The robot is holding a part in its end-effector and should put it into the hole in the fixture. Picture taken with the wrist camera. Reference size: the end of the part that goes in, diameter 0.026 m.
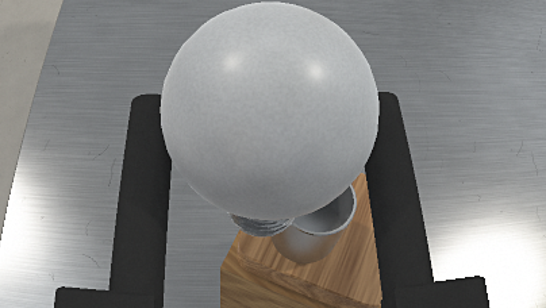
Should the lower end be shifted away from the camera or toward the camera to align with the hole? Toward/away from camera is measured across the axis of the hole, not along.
Away
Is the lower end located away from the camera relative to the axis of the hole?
No
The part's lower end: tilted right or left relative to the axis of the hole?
Right
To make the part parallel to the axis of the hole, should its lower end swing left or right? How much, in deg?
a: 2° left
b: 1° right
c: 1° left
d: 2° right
a
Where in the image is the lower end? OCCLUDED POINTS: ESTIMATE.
[262, 204]
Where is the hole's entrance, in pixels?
[318, 198]
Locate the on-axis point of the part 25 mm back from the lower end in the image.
[264, 172]
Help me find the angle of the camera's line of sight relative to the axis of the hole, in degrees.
26
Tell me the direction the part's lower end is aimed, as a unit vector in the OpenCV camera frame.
[-0.01, 0.63, 0.78]
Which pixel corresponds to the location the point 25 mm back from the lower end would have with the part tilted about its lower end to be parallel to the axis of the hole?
[268, 172]
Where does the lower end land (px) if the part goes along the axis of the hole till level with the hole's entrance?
[261, 208]
